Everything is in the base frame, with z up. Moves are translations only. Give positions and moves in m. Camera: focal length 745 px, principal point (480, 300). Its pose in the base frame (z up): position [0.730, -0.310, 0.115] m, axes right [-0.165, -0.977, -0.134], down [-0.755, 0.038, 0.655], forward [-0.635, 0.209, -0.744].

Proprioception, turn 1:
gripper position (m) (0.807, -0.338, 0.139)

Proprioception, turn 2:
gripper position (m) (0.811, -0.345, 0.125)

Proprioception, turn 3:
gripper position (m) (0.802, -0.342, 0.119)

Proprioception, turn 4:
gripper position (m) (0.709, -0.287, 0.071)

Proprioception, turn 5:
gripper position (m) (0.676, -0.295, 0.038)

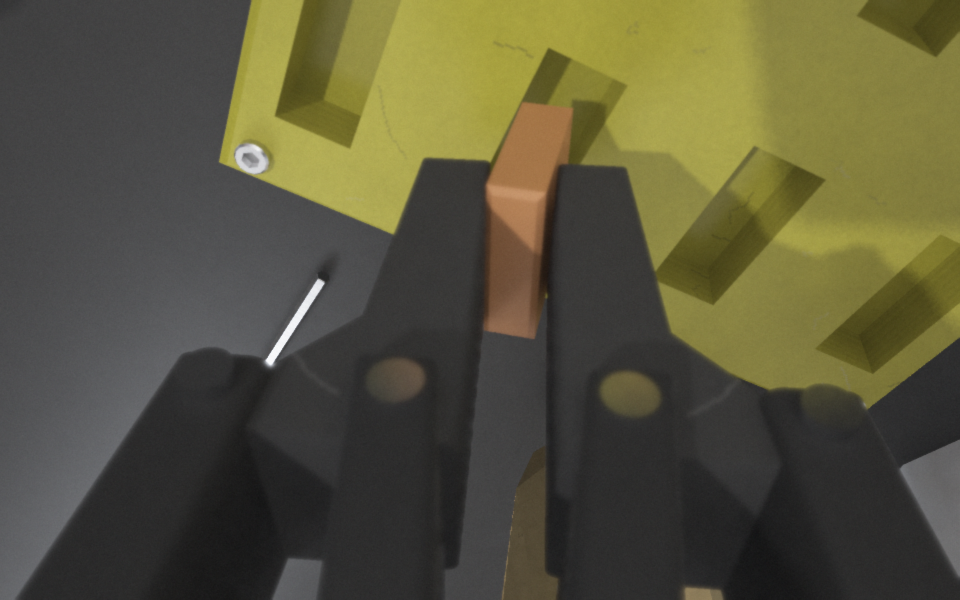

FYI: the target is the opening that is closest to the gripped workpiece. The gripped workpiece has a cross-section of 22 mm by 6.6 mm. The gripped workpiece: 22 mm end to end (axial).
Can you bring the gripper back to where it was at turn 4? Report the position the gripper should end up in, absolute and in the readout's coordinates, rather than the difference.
(0.709, -0.287, 0.071)
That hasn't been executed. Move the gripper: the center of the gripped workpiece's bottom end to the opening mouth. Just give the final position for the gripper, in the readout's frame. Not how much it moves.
(0.677, -0.295, 0.031)
